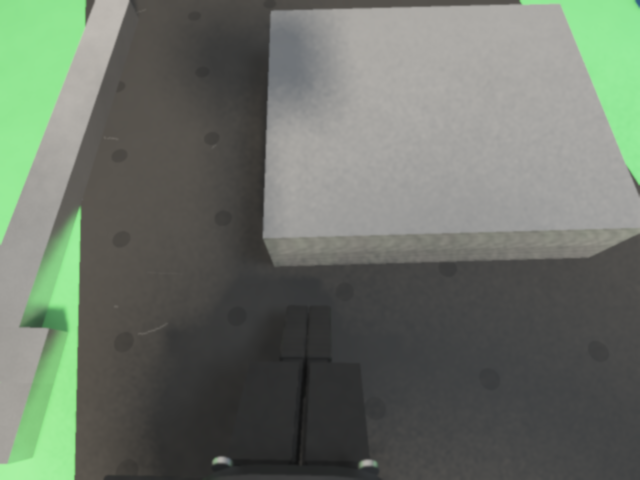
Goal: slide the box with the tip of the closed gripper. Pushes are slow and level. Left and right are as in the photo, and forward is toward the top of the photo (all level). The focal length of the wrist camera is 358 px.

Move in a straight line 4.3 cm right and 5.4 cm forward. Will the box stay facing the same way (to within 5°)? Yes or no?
Yes

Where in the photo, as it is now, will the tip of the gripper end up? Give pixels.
[398, 212]

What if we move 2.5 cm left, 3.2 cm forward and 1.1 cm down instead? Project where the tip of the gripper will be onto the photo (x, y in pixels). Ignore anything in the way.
[259, 262]

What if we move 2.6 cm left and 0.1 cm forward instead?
[249, 322]

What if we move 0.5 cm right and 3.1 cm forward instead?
[320, 258]

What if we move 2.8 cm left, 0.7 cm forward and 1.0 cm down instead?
[249, 313]

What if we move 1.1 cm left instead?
[283, 325]
